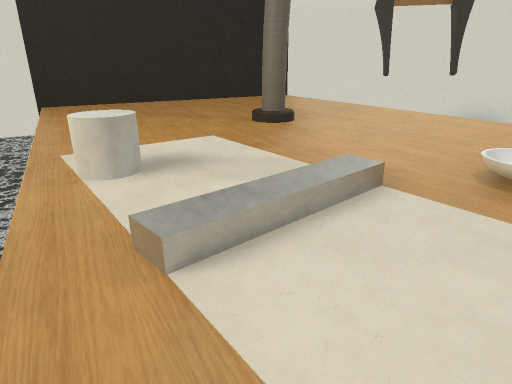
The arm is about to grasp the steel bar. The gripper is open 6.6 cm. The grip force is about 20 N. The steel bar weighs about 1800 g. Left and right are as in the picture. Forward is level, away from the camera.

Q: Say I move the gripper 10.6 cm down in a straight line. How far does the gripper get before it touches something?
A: About 9.8 cm
